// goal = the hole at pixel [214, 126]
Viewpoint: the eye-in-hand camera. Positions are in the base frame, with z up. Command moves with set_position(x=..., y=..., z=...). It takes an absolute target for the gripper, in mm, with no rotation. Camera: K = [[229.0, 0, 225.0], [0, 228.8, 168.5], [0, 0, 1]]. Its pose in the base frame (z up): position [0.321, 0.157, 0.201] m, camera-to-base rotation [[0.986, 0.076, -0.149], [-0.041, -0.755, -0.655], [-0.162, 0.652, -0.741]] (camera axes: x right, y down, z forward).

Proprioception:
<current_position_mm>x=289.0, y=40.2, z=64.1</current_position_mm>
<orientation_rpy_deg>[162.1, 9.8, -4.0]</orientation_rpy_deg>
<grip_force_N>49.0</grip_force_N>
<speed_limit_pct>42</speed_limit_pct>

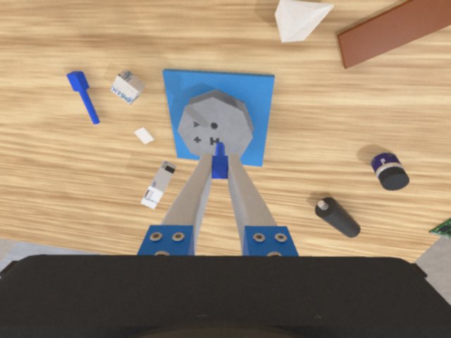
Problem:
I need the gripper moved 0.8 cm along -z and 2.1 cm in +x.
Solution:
set_position(x=310.0, y=40.2, z=56.1)
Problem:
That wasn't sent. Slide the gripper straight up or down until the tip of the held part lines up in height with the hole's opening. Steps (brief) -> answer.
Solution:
Now at x=289.0, y=40.2, z=64.1
Move by x=0.0, y=0.0, z=-26.9
x: 289.0 + 0.0 = 289.0
y: 40.2 + 0.0 = 40.2
z: 64.1 - 26.9 = 37.2
Answer: set_position(x=289.0, y=40.2, z=37.2)
